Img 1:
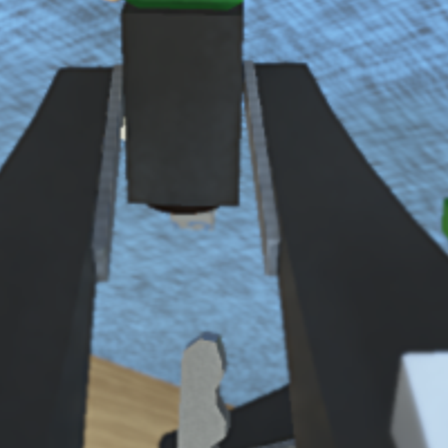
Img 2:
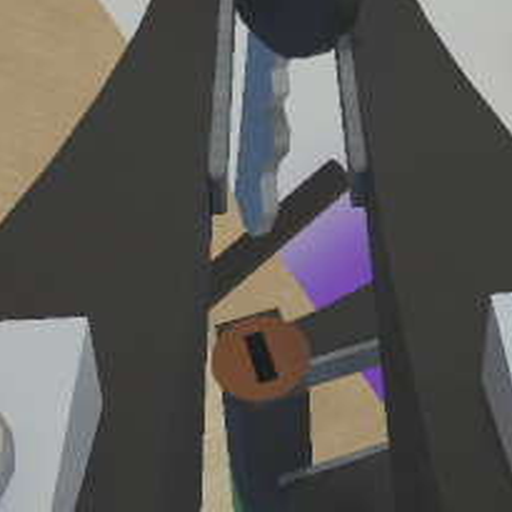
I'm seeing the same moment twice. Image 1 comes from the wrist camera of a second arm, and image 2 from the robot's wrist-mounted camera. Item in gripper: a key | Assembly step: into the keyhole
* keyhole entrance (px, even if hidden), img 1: (185, 185)
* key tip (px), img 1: (210, 336)
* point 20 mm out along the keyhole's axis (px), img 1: (186, 300)
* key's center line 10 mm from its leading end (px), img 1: (206, 393)
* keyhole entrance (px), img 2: (260, 356)
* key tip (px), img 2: (256, 229)
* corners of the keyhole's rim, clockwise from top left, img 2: (243, 336), (262, 330), (278, 378), (258, 384)
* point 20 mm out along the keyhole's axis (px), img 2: (253, 249)
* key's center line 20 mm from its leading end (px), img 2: (269, 90)
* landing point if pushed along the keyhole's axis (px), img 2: (266, 378)
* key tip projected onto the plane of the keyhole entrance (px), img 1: (211, 186)
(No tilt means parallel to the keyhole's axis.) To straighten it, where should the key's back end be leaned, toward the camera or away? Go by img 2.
It should be leaned toward the camera.
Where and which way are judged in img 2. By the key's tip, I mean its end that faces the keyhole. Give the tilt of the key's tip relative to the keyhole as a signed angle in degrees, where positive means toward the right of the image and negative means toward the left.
-8°
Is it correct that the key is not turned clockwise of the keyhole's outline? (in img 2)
Yes
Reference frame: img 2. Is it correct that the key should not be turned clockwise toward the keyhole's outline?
No
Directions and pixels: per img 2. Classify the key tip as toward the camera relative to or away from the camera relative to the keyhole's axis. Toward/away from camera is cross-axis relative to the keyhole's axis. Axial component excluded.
toward
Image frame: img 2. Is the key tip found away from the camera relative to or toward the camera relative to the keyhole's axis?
toward
